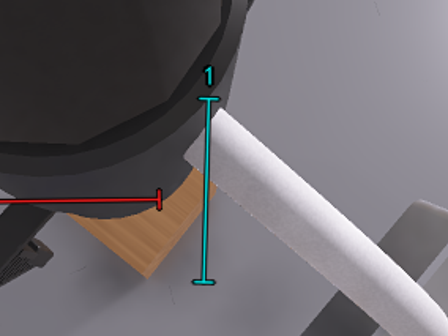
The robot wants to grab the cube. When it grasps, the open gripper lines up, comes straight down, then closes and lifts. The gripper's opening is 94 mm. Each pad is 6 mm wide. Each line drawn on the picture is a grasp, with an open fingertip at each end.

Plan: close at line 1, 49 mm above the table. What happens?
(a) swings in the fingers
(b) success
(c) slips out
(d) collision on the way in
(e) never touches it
c
